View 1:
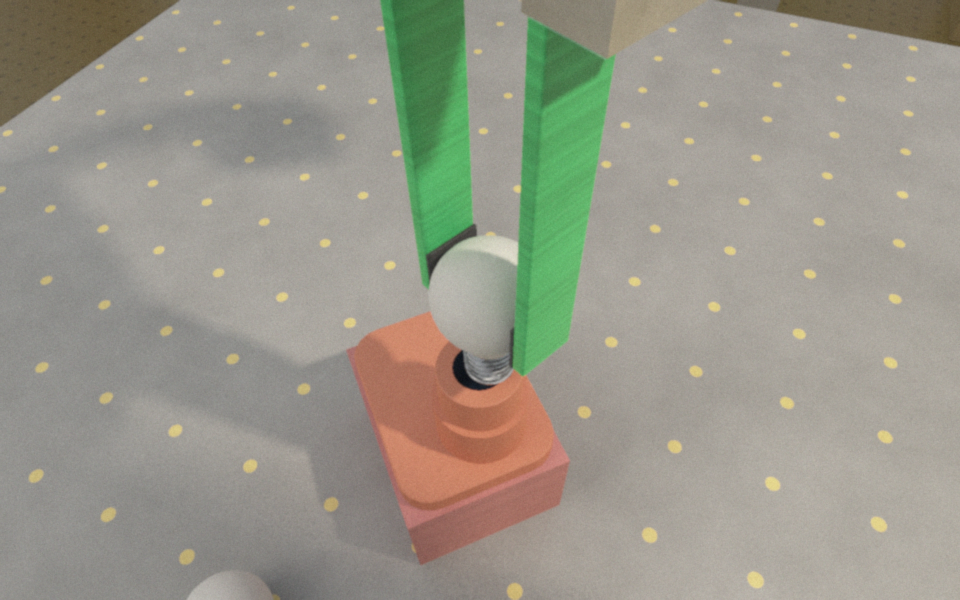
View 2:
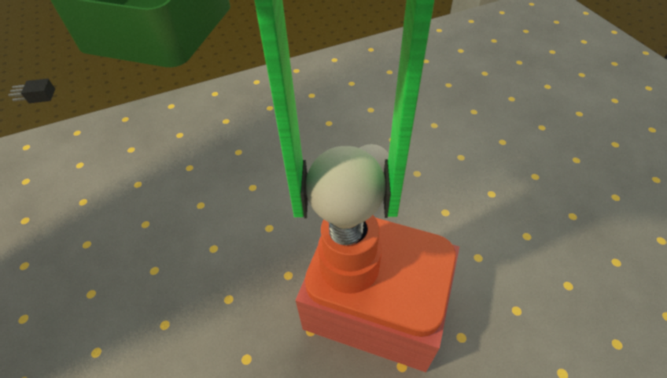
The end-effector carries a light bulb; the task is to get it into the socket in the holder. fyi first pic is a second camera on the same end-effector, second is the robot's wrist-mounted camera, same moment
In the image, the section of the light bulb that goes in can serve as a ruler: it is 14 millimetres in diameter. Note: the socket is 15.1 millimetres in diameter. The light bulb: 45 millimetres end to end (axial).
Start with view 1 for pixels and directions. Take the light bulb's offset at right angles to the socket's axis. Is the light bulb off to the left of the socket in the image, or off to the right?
It's off to the right.
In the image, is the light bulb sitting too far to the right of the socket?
Yes
